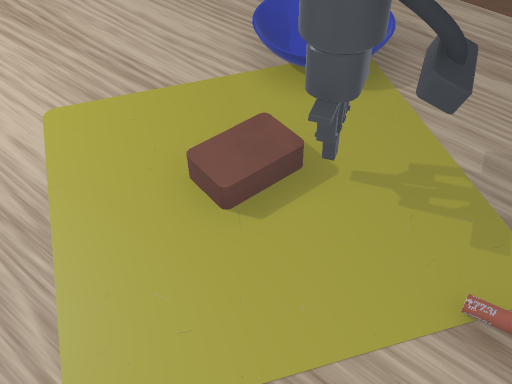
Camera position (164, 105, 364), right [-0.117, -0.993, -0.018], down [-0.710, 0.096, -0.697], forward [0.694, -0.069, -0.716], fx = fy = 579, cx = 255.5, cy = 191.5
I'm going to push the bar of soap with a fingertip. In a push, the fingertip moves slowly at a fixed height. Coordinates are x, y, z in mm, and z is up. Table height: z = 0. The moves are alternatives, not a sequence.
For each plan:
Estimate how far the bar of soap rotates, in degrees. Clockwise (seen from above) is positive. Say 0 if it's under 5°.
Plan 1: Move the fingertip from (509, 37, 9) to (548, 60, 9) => -25
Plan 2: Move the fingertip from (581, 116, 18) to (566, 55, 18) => 29
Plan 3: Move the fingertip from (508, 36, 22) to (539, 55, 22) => -15
